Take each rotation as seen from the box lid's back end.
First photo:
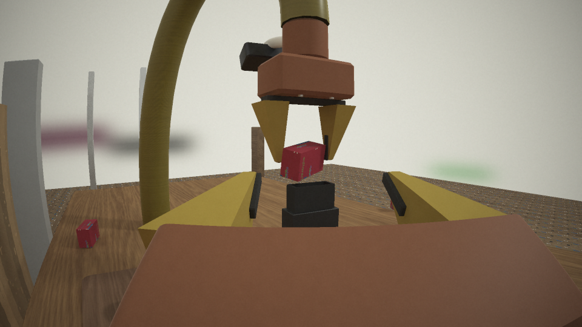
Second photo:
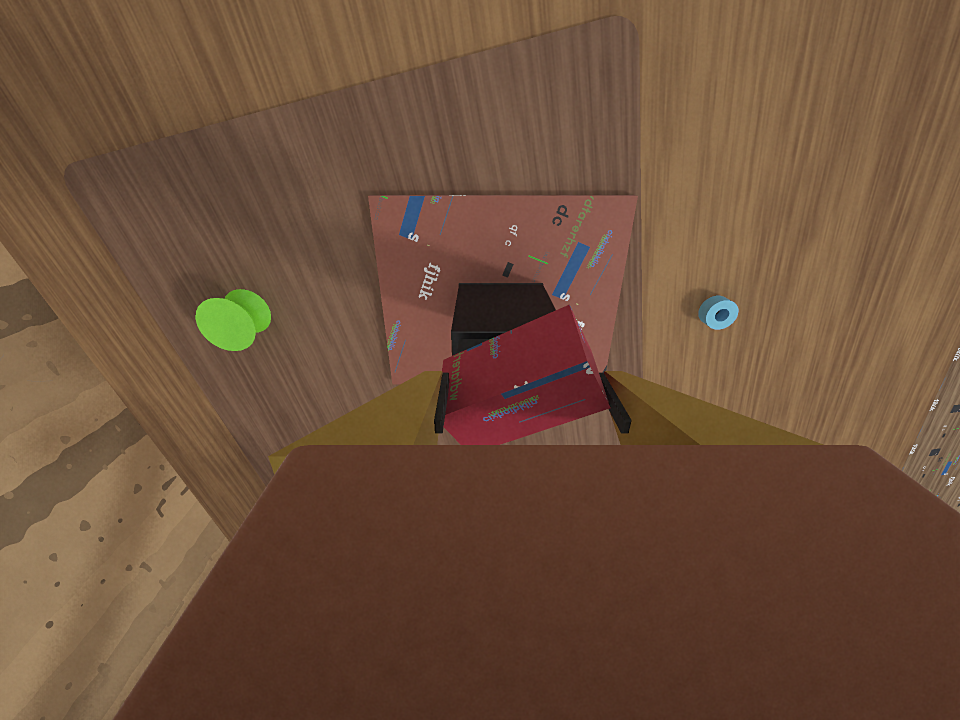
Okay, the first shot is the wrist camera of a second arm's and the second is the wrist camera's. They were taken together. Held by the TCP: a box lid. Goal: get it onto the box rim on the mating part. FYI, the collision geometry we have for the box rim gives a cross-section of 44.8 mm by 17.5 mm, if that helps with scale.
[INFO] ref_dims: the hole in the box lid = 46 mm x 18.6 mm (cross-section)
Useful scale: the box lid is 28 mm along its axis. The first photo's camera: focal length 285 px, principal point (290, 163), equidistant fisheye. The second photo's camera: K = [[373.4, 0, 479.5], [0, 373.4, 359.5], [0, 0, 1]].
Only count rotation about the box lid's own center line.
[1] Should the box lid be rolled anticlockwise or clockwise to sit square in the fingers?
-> clockwise

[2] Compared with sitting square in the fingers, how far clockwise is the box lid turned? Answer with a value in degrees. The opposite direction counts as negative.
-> -30

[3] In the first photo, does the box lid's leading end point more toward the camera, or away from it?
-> away
